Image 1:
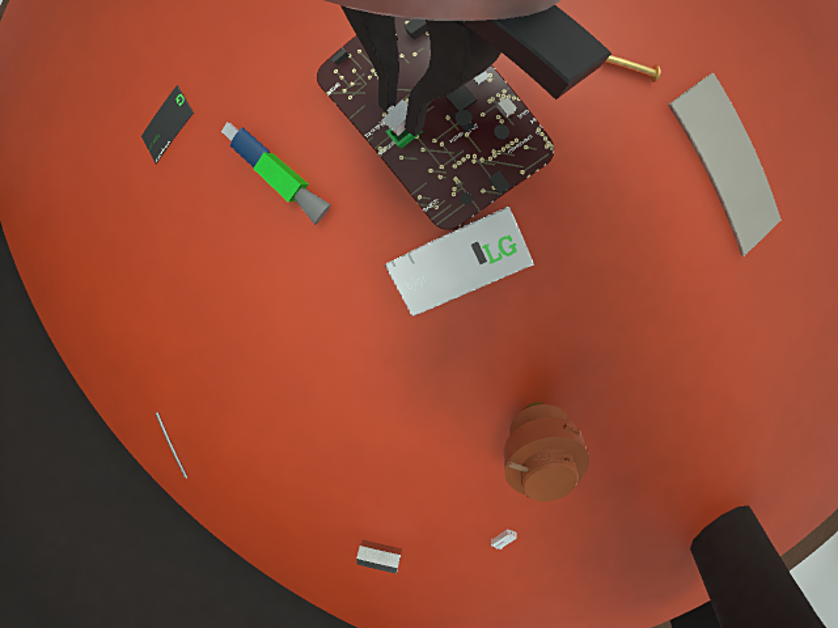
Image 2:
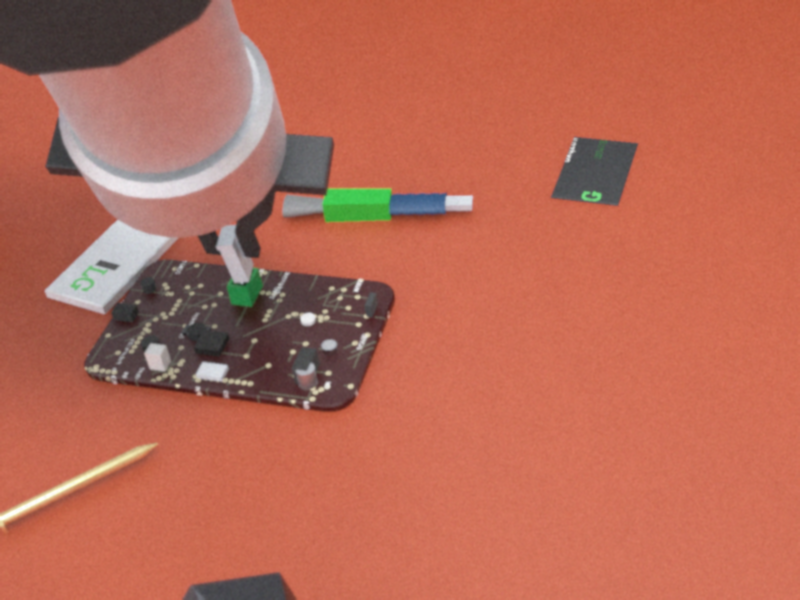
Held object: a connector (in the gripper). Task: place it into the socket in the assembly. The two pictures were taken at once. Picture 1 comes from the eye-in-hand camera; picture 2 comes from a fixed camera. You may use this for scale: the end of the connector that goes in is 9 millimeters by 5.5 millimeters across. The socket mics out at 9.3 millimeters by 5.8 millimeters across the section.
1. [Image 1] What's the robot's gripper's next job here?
Tilt the connector's tail end 8° left, pivoting on its tip. Twist it 8° clockwise, as seen from its tail end. Shift the connector 2 mm down in the image. Then slide it straight in.
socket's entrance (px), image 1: (402, 130)
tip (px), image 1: (401, 123)
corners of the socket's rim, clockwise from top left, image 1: (389, 132), (407, 118), (415, 128), (398, 142)
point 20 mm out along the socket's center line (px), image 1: (391, 122)
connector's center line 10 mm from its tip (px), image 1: (399, 119)
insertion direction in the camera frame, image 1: [0.15, -0.35, 0.92]
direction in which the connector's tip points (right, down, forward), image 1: [0.01, -0.37, 0.93]
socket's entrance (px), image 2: (242, 277)
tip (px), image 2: (244, 274)
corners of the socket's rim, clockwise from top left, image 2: (240, 268), (254, 269), (245, 286), (230, 284)
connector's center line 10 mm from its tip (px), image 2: (235, 254)
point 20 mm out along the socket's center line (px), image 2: (232, 234)
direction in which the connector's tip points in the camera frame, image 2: [0.22, 0.68, 0.70]
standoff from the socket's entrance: 3 mm
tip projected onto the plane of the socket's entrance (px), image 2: (245, 280)
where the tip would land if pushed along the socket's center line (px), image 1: (402, 124)

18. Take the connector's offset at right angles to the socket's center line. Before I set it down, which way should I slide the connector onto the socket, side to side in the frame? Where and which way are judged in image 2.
Left
